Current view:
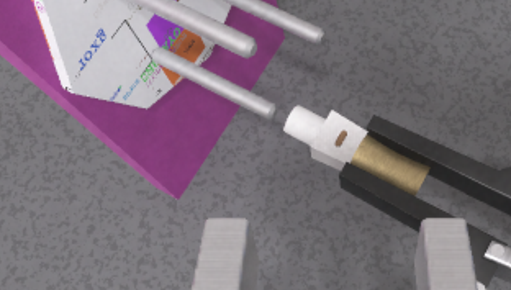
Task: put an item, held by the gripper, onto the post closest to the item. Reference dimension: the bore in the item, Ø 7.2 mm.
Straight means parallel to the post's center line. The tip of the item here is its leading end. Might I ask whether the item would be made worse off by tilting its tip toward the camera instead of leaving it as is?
Yes

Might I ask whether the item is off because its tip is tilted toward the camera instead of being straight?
Yes

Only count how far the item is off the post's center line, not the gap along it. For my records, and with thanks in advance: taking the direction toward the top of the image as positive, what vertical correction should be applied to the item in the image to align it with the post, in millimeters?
-1.1 mm

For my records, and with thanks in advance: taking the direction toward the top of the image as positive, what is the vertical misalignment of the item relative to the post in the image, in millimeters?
+1.1 mm
